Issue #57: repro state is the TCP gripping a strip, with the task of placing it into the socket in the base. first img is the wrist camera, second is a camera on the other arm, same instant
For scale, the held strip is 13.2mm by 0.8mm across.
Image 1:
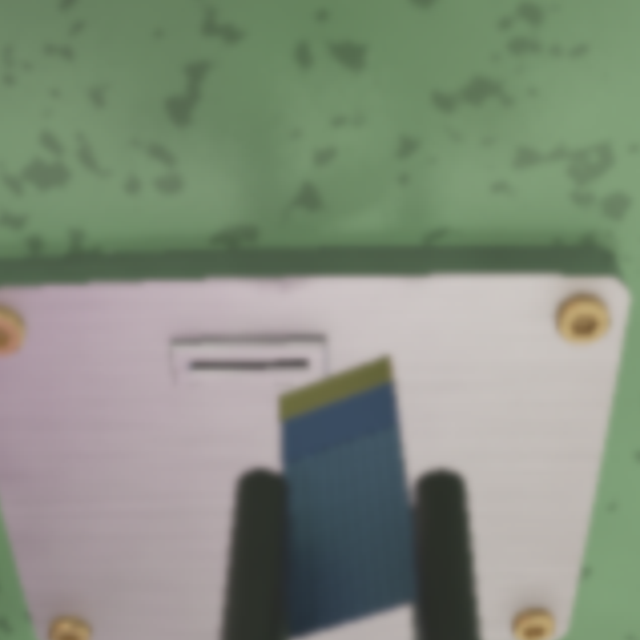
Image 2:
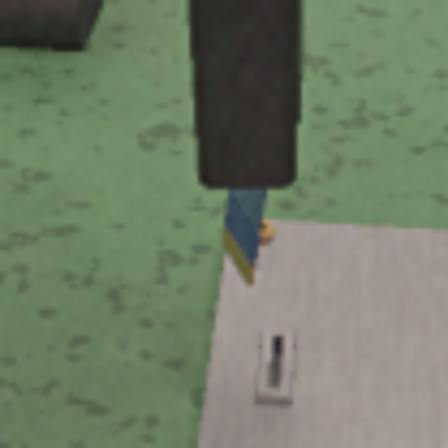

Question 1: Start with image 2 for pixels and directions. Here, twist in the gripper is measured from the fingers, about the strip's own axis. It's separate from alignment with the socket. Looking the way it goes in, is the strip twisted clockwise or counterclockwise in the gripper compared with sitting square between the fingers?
It's twisted counterclockwise in the gripper.

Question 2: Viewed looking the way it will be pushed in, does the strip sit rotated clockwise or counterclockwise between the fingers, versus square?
counterclockwise

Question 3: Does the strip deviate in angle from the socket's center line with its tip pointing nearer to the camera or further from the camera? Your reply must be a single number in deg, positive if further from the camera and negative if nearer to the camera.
-2

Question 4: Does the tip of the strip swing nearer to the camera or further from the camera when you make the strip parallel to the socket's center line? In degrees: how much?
further, 2 degrees

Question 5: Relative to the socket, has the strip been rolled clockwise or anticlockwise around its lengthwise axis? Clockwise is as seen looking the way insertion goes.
anticlockwise

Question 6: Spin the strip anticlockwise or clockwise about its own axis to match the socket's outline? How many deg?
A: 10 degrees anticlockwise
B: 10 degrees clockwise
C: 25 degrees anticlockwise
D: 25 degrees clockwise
D

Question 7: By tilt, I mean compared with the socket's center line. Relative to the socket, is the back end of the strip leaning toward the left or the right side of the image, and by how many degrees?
Toward the right side, 5 degrees

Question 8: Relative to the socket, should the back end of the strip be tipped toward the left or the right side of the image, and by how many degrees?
Toward the left side, 5 degrees

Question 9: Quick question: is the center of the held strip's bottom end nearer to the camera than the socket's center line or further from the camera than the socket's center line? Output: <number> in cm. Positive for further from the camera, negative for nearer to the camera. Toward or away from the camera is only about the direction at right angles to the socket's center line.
1.01

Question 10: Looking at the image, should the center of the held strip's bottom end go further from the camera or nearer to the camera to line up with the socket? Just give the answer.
nearer
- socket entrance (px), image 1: (248, 366)
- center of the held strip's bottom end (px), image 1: (334, 376)
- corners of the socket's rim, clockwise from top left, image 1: (190, 363), (307, 360), (307, 370), (191, 372)
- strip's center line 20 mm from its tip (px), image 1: (347, 522)
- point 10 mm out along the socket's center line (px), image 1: (246, 423)
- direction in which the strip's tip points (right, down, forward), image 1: [-0.06, -0.78, 0.62]
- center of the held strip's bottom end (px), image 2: (236, 264)
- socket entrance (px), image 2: (276, 360)
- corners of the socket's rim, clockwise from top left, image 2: (274, 334), (283, 335), (278, 387), (269, 387)
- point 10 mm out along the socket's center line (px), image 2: (280, 312)
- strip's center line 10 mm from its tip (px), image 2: (244, 212)
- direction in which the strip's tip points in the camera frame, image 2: [-0.08, 0.71, 0.70]
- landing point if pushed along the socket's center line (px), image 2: (233, 321)
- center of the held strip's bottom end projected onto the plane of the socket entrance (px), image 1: (332, 310)
